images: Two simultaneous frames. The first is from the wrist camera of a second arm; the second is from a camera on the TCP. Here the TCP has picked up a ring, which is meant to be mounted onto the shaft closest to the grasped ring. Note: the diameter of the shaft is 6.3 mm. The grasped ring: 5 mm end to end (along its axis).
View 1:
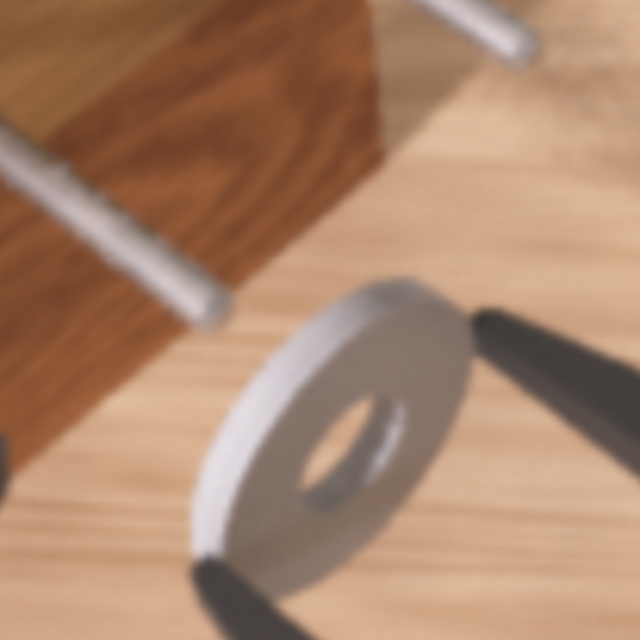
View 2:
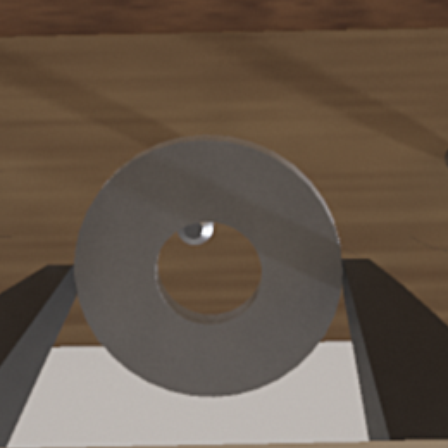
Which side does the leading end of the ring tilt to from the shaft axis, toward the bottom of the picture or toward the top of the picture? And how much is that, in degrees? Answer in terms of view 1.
0°

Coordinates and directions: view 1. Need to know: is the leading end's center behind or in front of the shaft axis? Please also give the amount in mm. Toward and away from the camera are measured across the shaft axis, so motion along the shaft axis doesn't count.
In front, 2 mm

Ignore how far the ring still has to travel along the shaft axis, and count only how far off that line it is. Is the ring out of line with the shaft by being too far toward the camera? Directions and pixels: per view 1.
Yes
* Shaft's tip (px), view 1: [225, 319]
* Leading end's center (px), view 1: [322, 431]
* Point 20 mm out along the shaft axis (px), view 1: [343, 410]
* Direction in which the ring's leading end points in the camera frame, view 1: [-0.74, -0.58, 0.35]
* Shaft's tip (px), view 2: [193, 229]
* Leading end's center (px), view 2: [210, 265]
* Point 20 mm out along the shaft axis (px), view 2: [185, 261]
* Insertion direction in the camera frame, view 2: [0.00, -0.34, 0.94]
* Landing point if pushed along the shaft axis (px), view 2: [216, 232]
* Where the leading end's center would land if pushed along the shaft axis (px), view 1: [200, 336]
